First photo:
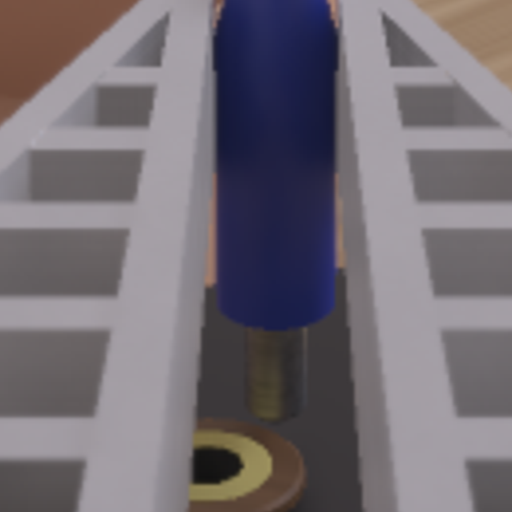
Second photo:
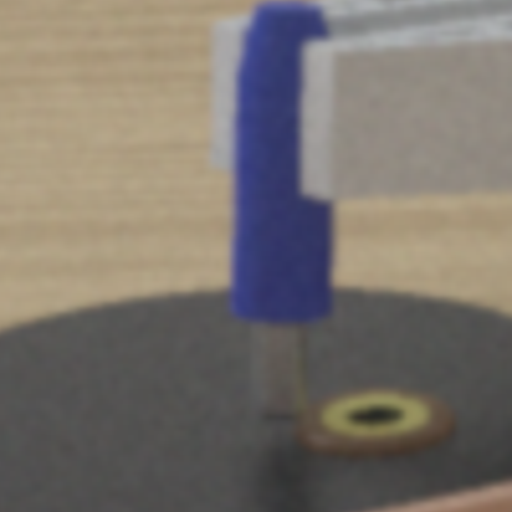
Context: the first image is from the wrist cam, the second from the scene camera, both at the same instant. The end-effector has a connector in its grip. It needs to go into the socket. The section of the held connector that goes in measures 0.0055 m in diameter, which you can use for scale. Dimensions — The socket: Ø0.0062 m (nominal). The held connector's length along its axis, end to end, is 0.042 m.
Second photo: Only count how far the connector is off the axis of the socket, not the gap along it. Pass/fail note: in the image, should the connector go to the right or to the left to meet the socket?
To the right
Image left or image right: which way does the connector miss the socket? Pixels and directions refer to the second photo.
Image left
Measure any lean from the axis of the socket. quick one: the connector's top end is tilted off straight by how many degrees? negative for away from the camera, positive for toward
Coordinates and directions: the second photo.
-3°
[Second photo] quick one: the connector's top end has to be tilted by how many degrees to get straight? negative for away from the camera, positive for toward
+3°
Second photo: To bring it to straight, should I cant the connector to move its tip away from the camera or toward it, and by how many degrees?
Tip away from the camera, 3°
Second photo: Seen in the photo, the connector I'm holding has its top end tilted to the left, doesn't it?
No
